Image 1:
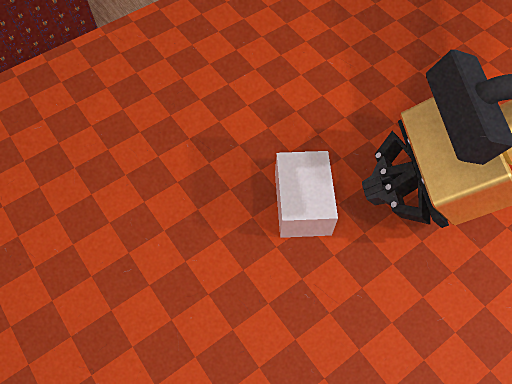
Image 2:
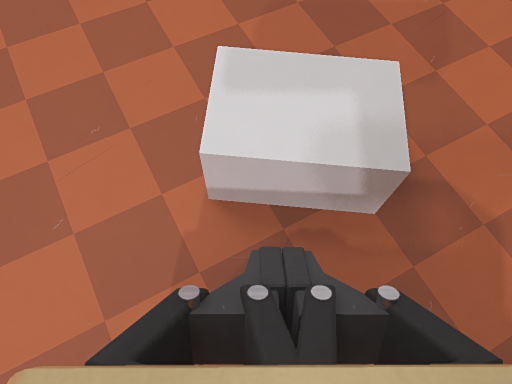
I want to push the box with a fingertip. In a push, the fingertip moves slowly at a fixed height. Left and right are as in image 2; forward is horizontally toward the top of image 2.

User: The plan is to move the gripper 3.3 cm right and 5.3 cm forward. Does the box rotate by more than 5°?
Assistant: Yes

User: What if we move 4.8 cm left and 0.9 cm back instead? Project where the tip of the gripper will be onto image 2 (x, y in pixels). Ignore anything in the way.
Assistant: (102, 305)
